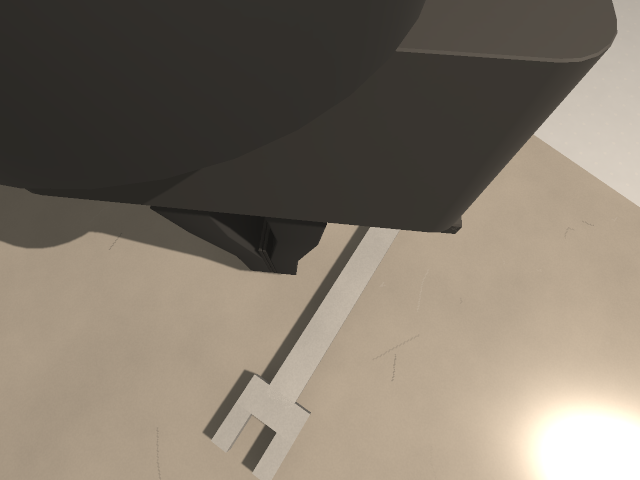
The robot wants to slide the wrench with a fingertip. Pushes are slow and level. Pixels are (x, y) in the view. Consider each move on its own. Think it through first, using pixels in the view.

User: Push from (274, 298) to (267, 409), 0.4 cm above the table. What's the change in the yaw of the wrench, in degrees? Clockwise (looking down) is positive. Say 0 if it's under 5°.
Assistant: Center of mass: (333, 312)
Looking along the push, its line passes 2.8 cm right of the center of mass.
Pushing on the right turns it counterclockwise.
Answer: -13

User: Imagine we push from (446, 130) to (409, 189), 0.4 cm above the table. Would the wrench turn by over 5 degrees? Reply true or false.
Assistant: Center of mass: (333, 312)
The line of the push goes through the center of mass.
That leaves almost no lever to turn it.
Answer: false
